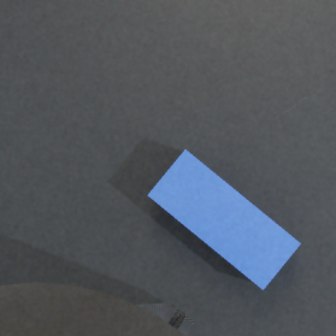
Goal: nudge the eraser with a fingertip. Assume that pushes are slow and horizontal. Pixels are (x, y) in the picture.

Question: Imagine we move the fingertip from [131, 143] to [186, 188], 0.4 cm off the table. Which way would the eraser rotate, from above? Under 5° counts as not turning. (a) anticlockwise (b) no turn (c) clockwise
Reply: b
